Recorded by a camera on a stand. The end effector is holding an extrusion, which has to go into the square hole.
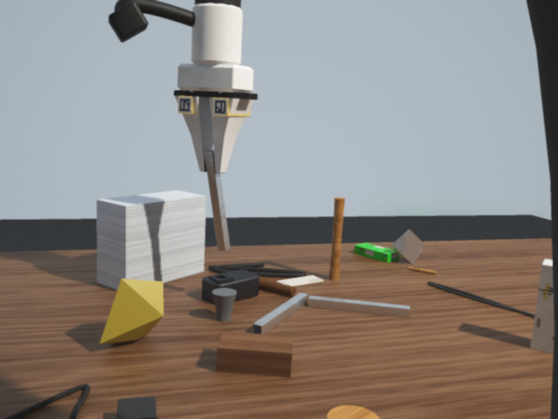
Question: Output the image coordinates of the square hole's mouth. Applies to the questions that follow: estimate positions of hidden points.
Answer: (221, 276)

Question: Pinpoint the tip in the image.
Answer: (224, 249)

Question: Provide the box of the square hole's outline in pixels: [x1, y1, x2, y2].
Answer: [214, 274, 227, 279]

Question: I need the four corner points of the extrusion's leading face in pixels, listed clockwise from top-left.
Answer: (217, 250), (222, 247), (230, 248), (225, 251)

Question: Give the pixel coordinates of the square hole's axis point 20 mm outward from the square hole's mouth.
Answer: (221, 258)

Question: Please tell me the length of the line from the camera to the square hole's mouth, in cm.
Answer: 60.5 cm

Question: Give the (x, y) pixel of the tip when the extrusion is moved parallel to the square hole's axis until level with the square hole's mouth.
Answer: (223, 277)

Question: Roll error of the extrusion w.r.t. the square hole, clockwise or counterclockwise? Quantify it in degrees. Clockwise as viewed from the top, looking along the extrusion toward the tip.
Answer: Can't tell exactly from this view: probably between 18 deg clockwise and 31 deg counterclockwise. I'd look again from closer, or from another side.

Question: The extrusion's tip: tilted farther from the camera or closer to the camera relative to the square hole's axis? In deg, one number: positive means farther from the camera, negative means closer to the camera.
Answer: 2

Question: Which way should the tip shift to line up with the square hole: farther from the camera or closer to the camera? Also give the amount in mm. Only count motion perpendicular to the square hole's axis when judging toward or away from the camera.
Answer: Unclear from this view: somewhere between 12.0 mm closer and 3.0 mm farther. A closer look or another angle would help.

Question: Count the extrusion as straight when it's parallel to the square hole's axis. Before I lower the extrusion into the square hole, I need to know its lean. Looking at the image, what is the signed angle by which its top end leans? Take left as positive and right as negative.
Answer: 9°

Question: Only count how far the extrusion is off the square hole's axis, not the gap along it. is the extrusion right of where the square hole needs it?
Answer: yes

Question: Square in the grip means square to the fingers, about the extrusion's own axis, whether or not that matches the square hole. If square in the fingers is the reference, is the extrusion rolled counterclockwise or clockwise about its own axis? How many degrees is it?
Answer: Can't tell exactly from this view: somewhere between 20 deg clockwise and 29 deg counterclockwise. I'd look again from closer, or from another side.
